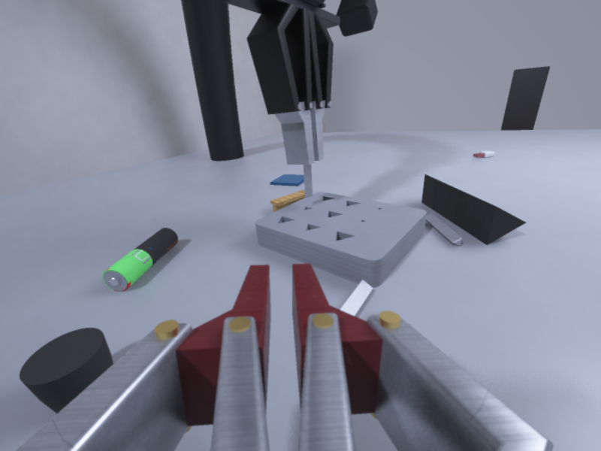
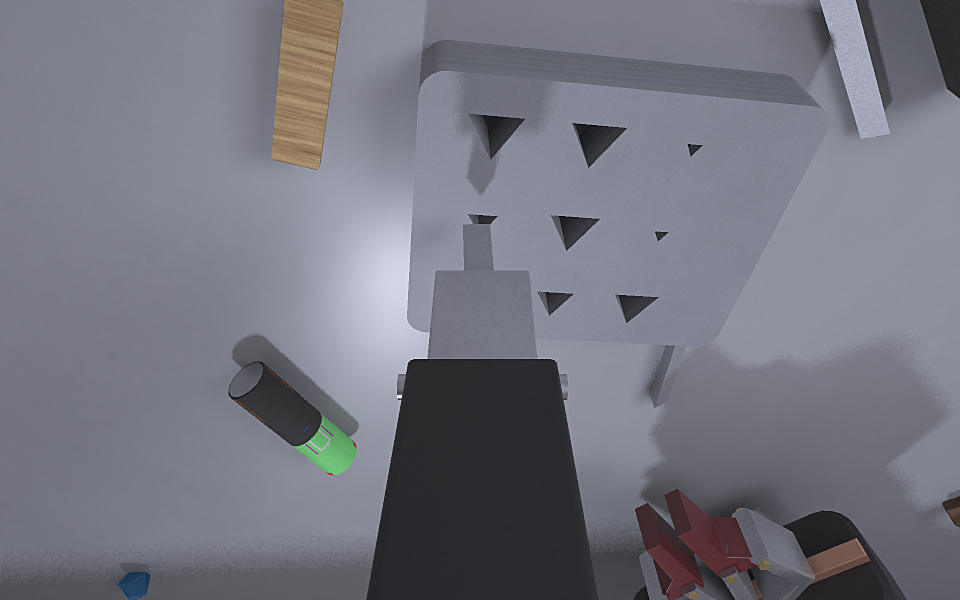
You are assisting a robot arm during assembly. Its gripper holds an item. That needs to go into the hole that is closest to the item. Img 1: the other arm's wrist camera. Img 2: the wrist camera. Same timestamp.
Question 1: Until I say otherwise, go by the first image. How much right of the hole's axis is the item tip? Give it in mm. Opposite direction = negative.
0.9
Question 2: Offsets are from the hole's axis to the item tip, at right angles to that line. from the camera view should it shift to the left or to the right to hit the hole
to the left
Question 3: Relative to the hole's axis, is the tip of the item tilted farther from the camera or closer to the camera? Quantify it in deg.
closer, 0.5°
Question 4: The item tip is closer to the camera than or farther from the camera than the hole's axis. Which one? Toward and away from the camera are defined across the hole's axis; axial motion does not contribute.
farther
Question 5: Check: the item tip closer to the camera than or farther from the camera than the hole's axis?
farther
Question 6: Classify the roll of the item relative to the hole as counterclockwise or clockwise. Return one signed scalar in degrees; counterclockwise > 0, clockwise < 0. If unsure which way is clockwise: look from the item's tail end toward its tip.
6.7
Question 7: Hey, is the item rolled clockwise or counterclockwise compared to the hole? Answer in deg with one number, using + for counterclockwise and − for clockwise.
6.7
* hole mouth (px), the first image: (307,208)
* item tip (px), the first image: (307,196)
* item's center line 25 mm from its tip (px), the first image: (306,169)
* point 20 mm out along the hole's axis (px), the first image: (306,187)
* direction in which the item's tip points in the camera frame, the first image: [0.06, 0.91, 0.41]
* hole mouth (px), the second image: (481,222)
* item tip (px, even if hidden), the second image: (476,229)
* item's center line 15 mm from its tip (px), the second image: (478,262)
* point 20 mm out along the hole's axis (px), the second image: (484,264)
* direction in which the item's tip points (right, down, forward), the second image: [-0.04, -0.67, 0.74]
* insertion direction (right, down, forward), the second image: [-0.04, -0.68, 0.74]
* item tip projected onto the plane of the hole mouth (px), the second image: (475,210)
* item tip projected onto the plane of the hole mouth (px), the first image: (308,206)
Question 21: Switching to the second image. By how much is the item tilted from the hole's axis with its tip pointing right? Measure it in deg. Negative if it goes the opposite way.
-0.1
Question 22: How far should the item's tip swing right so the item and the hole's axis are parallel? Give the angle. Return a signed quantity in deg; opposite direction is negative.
0.1
